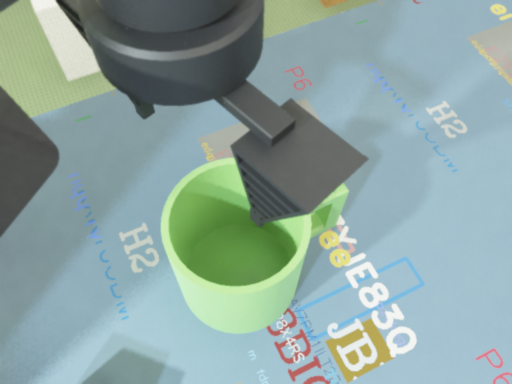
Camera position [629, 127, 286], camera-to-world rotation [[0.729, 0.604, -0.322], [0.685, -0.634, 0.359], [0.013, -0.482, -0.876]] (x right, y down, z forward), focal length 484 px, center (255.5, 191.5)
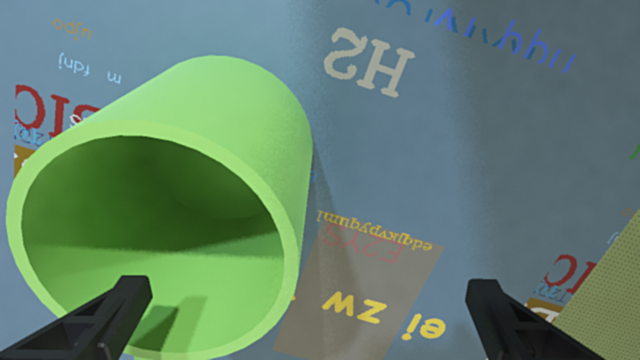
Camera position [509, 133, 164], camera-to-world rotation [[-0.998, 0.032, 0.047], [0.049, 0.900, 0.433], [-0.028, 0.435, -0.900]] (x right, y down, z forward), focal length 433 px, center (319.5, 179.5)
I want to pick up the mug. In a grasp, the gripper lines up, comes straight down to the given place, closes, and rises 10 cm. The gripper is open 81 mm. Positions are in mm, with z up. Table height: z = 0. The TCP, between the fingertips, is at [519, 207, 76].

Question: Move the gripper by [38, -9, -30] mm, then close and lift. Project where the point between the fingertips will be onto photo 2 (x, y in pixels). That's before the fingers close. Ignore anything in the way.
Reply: [191, 205]

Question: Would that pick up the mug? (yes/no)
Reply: yes

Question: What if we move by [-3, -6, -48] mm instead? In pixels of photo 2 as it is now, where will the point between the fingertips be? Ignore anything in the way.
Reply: [320, 184]

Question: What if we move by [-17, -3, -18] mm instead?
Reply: [366, 239]
